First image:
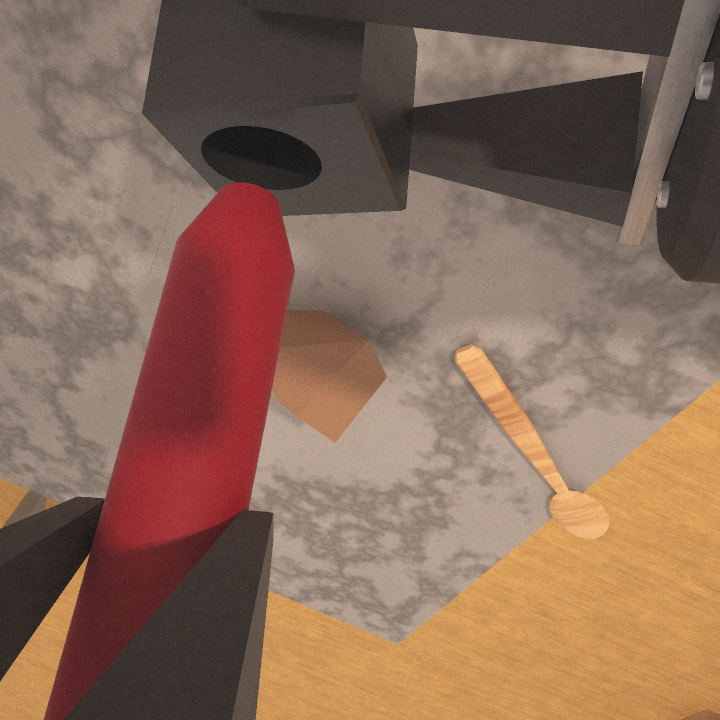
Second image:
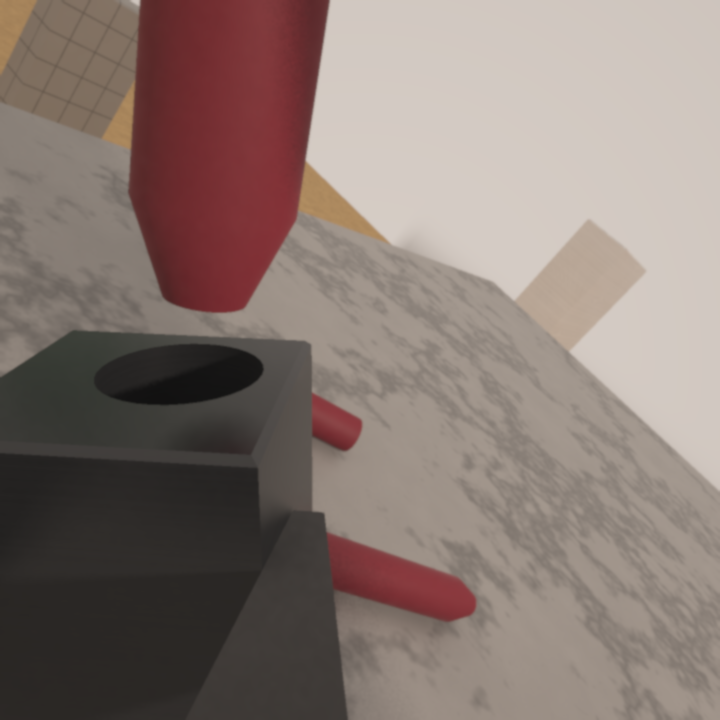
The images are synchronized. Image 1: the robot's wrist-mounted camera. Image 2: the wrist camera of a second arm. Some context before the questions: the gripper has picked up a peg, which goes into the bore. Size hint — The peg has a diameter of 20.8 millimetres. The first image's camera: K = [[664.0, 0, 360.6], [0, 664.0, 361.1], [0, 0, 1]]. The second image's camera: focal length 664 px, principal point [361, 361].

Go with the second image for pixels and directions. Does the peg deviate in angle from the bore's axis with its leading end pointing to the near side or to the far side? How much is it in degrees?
2° to the far side
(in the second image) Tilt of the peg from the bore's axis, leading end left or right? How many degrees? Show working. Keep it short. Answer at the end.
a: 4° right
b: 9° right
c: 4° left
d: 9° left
Leading end at [205, 298]
30 mm back along its center line: [231, 55]
If it were straight, that would be at [189, 50]
The difference has a component of 41.5 px right
At about 8.74 px/mm, that's 41.5 / 8.74 = 4.7 mm
Its rear end leans asin(4.7 / 30) = 9° that way, so its leading end points left
Answer: d
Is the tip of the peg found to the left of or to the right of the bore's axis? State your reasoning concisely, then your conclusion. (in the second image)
Leading end at [205, 298], bore at [181, 370]
Gap along the axis ≈ 10.9 mm
Pushed straight in, it lands at [209, 374]
Its miss has a component of 28.3 px right
Scale that way ≈ 7.38 px/mm
Offset = 28.3 / 7.38 = 3.8 mm
Answer: right
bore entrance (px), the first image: [262, 160]
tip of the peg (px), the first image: [249, 201]
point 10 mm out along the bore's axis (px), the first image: [256, 208]
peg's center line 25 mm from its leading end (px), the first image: [220, 325]
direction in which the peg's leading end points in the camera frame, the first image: [0.13, -0.92, 0.38]
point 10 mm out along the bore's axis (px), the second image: [175, 302]
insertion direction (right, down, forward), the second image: [-0.02, 0.93, 0.36]
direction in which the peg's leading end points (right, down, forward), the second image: [-0.19, 0.92, 0.35]
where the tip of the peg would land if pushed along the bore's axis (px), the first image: [256, 148]
